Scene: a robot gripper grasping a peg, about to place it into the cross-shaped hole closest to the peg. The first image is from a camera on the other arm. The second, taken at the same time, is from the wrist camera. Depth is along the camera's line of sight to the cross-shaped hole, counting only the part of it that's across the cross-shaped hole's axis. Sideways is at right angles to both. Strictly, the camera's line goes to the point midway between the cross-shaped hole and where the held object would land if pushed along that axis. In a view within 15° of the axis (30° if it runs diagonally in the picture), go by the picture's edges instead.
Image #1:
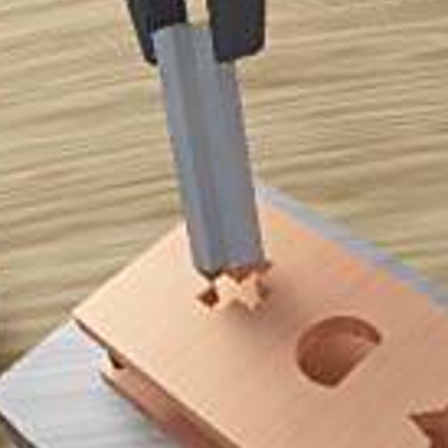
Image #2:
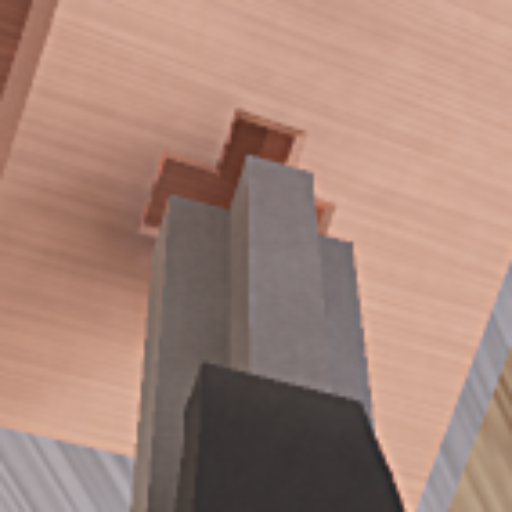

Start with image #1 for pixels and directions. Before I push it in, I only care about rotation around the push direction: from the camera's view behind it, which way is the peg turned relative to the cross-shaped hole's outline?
Counterclockwise

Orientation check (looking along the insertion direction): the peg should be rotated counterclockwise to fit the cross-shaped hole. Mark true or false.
False
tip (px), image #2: (252, 244)
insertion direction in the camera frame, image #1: [0.05, 0.59, 0.81]
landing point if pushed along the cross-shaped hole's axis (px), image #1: (233, 275)
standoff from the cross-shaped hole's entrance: 7.1 mm
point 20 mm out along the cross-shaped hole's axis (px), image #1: (222, 230)
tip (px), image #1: (228, 258)
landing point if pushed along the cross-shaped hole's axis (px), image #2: (226, 230)
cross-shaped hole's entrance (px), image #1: (234, 280)

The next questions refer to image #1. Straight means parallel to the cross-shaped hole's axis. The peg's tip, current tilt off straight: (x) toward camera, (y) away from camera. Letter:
x

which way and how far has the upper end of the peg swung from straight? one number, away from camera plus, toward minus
+27°
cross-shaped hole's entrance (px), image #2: (238, 217)
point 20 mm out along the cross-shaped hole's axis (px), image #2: (317, 259)
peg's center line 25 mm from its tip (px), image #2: (254, 358)

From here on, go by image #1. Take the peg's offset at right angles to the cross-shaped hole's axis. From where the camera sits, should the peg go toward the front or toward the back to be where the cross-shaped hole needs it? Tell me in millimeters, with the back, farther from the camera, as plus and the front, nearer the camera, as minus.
-2.0 mm

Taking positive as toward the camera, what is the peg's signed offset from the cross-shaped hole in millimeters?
-2.0 mm
